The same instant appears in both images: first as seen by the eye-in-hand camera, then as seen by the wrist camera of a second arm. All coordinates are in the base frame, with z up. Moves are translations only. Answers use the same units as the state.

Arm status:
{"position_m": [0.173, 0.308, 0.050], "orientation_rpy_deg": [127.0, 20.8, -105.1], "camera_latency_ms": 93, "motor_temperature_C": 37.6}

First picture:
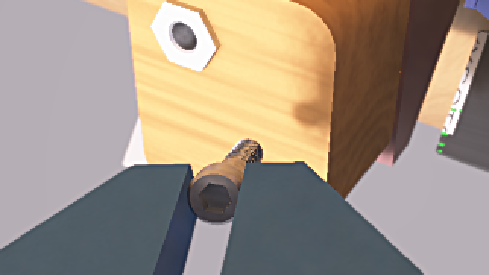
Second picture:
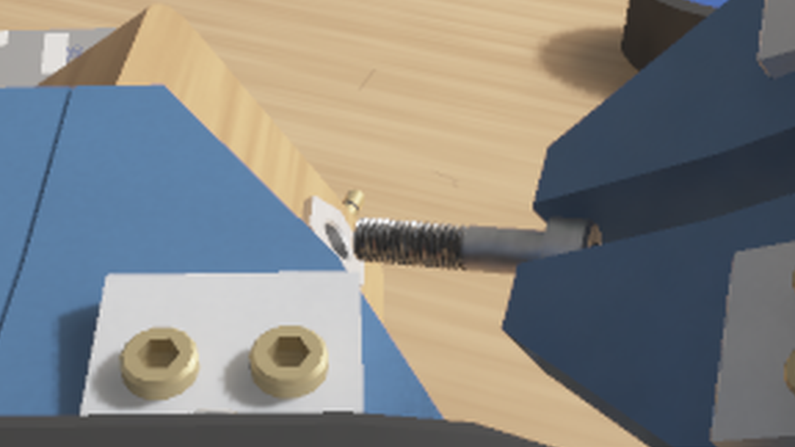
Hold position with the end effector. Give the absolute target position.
[0.173, 0.308, 0.050]
